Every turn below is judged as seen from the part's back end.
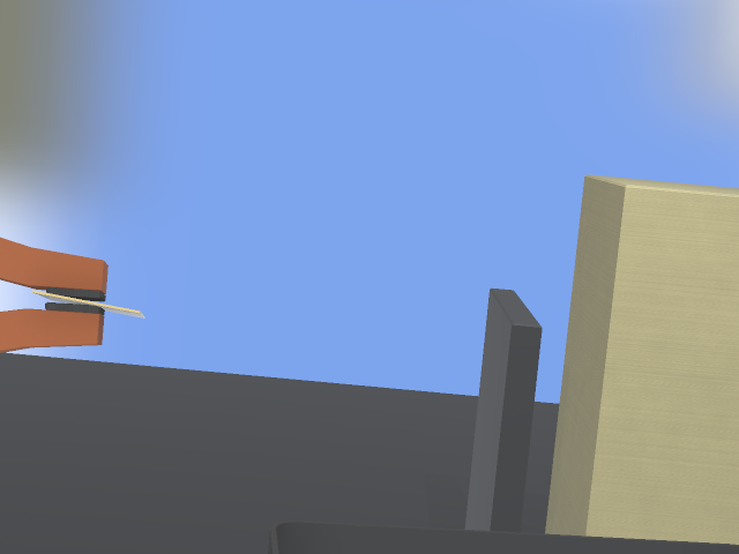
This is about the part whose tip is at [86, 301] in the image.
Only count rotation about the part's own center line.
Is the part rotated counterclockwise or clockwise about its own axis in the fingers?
Counterclockwise
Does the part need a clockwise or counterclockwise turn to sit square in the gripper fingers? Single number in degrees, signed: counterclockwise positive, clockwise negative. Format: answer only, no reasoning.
-7
